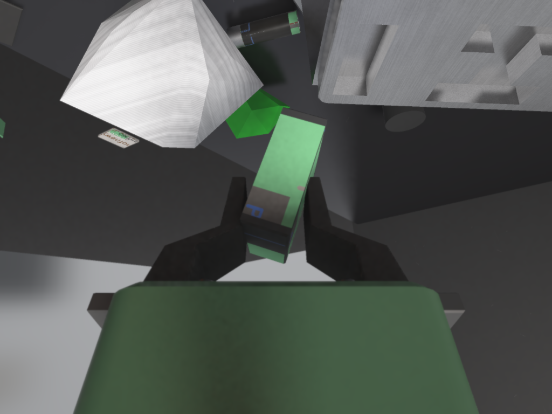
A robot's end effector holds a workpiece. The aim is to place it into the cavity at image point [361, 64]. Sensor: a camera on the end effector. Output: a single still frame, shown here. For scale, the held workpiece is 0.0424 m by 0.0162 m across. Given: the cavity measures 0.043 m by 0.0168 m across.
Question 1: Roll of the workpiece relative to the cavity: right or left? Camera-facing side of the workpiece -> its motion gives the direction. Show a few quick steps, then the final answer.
Across its leading end, its midline runs from (284, 138) to (318, 148)
Matched to the cavity, that would run from (284, 137) to (318, 148)
So it's rolled about 2° left
Final answer: left

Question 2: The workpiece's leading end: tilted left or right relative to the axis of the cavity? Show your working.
Leading end at (301, 143)
30 mm back along its center line: (278, 209)
If it were straight, that would be at (301, 213)
The difference has a component of 22.8 px left
At about 2.63 px/mm, that's 22.8 / 2.63 = 8.7 mm
Its rear end leans asin(8.7 / 30) = 17° that way, so its leading end points right
Final answer: right

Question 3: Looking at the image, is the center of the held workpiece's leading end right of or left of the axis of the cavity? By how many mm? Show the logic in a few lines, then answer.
Leading end at (301, 143), cavity at (361, 64)
Gap along the axis ≈ 36.3 mm
Pushed straight in, it lands at (301, 68)
Its miss has a component of 60.5 px left
Scale that way ≈ 2.35 px/mm
Offset = 60.5 / 2.35 = 25.7 mm
Final answer: left, 25.7 mm

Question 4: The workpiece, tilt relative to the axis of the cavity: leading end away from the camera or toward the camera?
away
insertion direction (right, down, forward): [0.02, -0.95, 0.32]
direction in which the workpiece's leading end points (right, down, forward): [0.31, -0.89, 0.33]
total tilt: 17 deg
